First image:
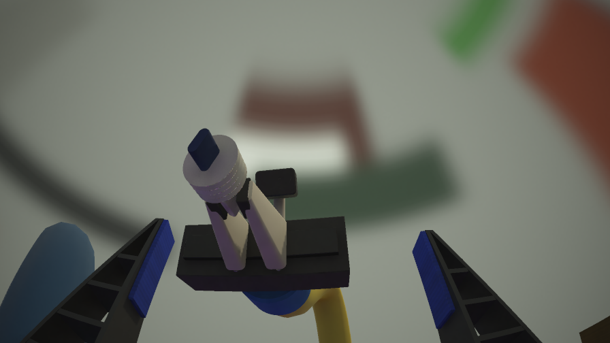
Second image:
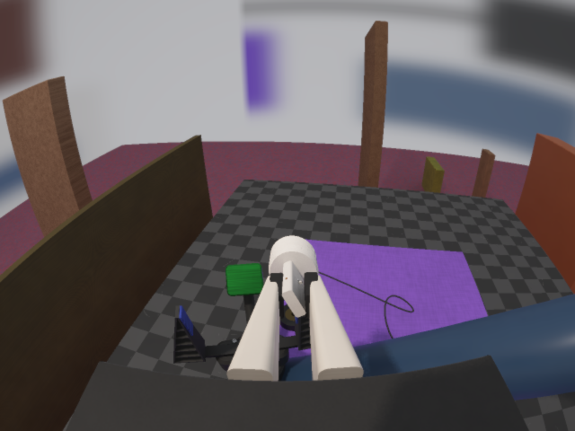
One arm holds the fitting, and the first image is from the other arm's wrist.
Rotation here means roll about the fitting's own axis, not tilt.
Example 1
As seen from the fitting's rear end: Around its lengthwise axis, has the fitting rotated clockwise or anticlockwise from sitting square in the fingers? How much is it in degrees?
Anticlockwise, 26°
